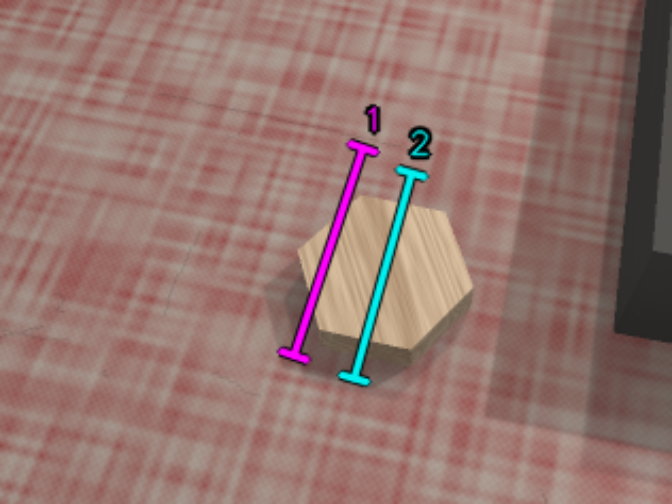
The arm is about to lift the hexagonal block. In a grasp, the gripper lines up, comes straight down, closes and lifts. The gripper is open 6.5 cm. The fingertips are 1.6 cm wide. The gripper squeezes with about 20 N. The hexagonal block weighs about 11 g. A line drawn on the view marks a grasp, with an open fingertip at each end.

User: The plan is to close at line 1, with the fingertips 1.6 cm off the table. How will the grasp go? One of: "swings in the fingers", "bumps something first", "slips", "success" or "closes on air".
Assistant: closes on air
